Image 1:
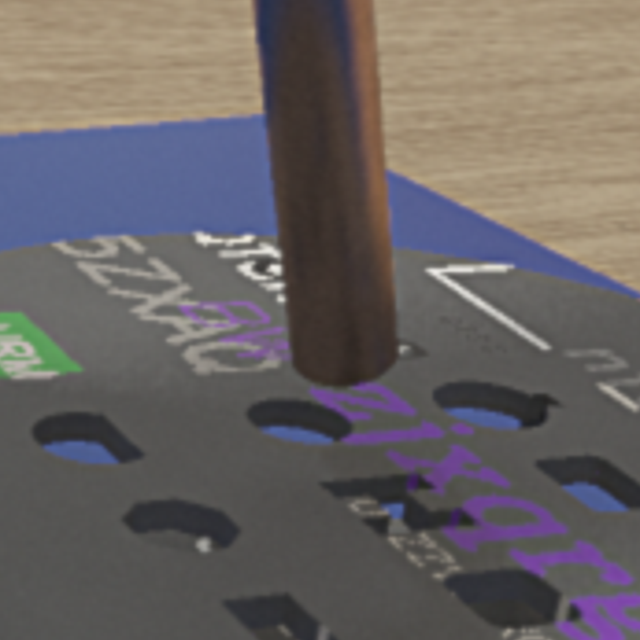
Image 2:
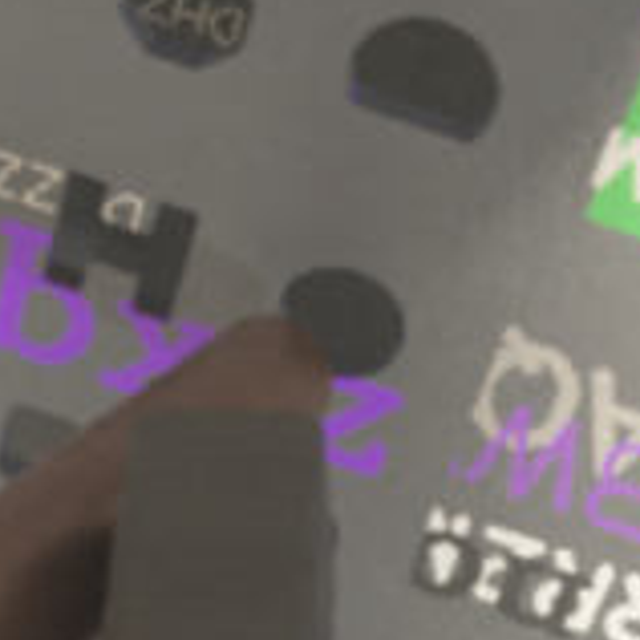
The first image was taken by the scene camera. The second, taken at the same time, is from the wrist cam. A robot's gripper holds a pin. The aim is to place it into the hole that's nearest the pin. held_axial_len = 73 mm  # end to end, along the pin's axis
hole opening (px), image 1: (300, 420)
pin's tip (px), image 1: (344, 353)
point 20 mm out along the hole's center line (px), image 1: (333, 219)
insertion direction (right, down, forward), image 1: [-0.12, 0.90, 0.42]
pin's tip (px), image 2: (267, 380)
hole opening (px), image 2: (340, 323)
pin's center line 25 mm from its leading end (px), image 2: (170, 462)
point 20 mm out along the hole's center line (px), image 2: (287, 478)
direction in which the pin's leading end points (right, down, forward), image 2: [0.16, -0.21, 0.96]
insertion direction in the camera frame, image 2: [0.14, -0.56, 0.82]
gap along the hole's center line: 8 mm
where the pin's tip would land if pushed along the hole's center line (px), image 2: (290, 319)
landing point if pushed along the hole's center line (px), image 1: (330, 435)

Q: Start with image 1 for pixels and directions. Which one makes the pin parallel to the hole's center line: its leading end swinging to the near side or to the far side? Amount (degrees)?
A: 18 degrees to the near side

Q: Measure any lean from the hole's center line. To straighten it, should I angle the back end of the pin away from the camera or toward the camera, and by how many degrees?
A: Away from the camera, 18 degrees

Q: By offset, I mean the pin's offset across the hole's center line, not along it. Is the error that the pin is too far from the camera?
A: No

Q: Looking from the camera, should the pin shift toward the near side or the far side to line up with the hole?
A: Far side

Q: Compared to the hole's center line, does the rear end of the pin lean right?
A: no

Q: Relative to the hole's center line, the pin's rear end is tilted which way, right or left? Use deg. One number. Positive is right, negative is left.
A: -12

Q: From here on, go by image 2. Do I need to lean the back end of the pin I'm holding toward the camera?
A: No.
